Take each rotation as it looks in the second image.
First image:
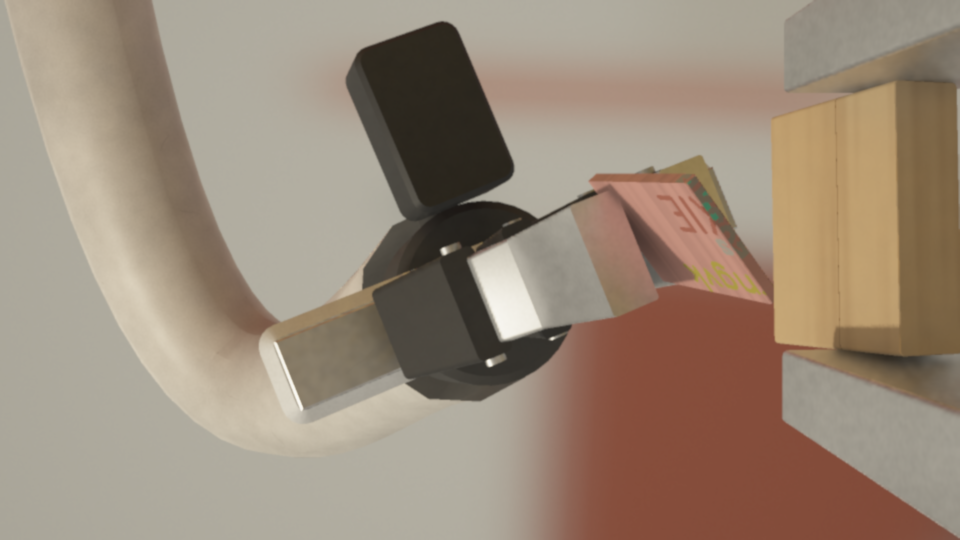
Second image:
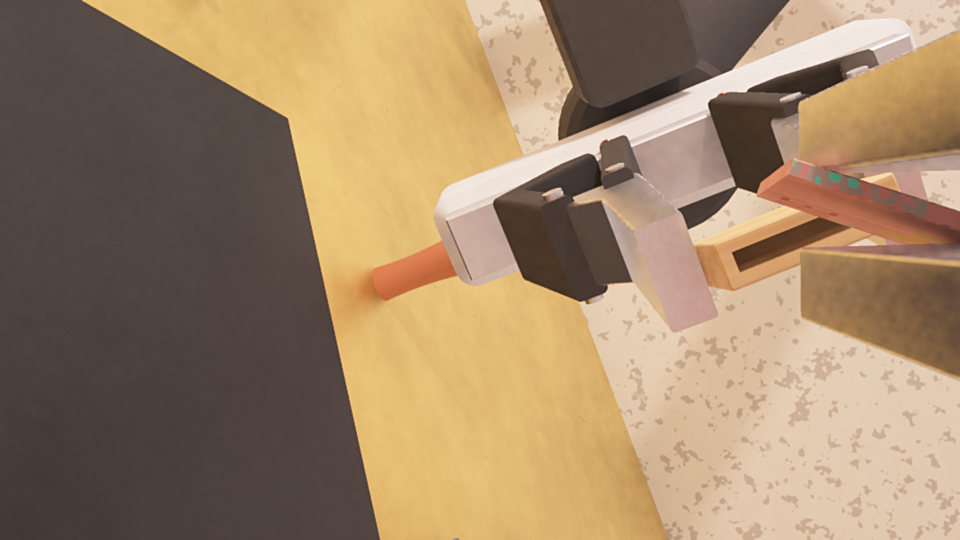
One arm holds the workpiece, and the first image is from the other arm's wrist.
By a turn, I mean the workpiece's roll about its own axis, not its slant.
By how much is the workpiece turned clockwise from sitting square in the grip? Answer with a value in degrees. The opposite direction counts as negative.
20
